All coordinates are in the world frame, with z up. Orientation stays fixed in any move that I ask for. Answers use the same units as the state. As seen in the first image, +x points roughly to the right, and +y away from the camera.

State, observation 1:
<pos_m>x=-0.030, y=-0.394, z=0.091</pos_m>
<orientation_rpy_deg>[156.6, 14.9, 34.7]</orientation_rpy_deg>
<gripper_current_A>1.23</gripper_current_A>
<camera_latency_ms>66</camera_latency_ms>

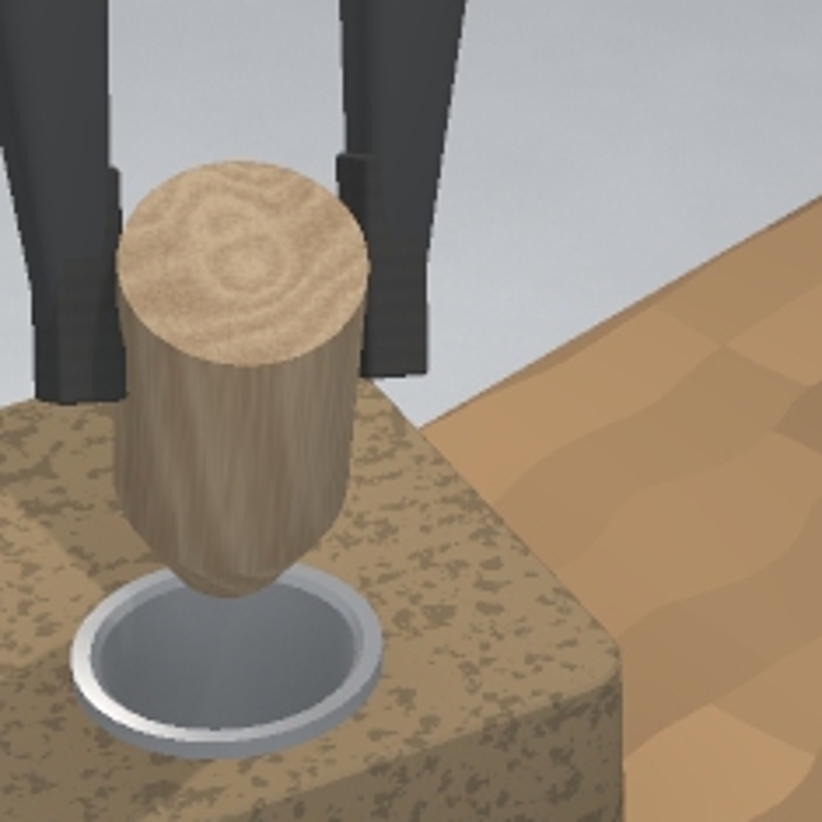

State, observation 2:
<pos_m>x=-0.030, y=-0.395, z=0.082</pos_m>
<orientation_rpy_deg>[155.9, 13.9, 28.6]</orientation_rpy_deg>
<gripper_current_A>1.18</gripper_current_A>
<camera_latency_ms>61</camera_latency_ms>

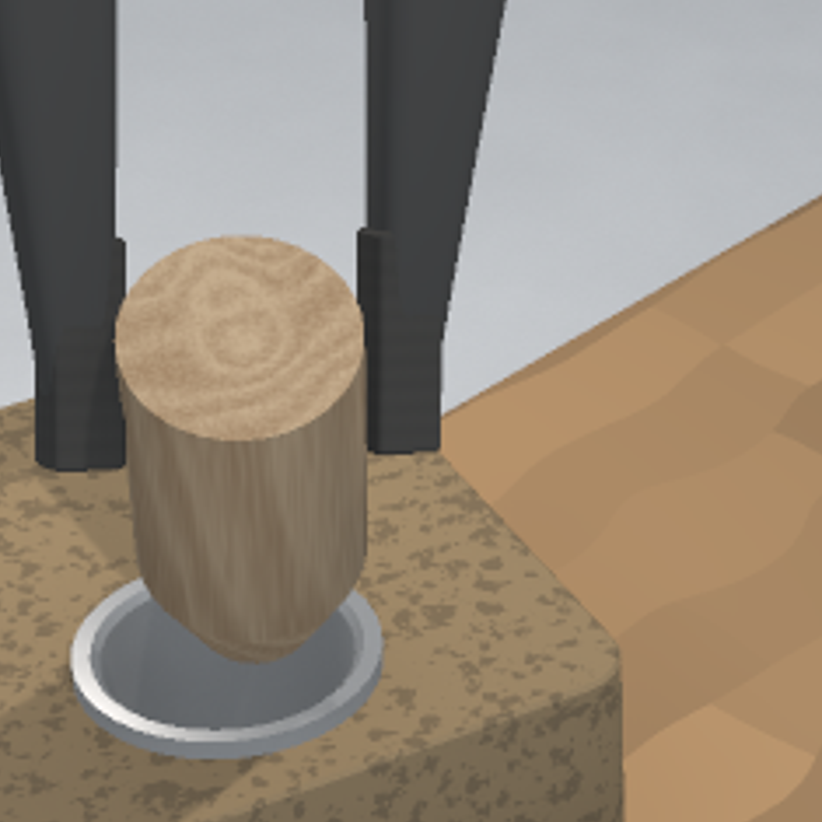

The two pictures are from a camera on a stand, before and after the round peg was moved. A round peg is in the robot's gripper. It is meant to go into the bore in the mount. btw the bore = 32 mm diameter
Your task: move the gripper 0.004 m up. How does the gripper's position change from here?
x=0.000, y=0.000, z=0.004

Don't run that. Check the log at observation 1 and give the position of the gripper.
x=-0.030, y=-0.394, z=0.091

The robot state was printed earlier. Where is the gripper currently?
x=-0.030, y=-0.395, z=0.082
